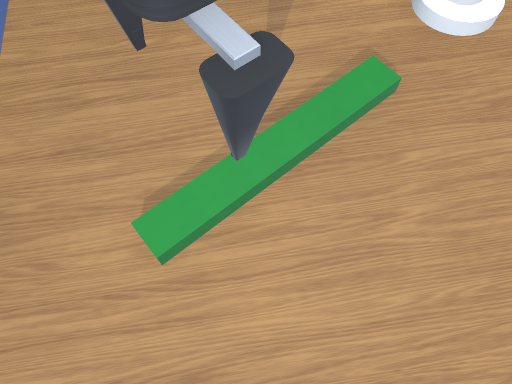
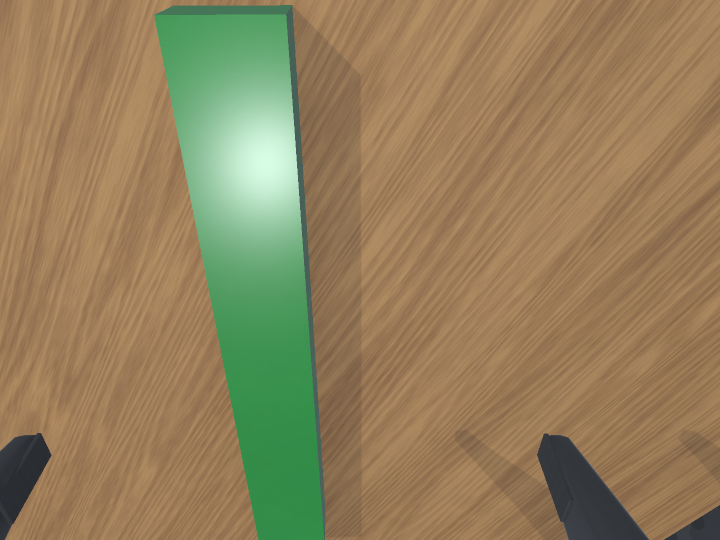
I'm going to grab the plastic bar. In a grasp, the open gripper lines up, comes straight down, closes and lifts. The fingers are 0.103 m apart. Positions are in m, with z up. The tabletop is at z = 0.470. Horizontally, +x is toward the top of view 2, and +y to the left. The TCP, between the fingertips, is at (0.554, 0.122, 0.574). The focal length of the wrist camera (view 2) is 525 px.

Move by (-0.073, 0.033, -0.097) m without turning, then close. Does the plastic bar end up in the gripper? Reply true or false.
true
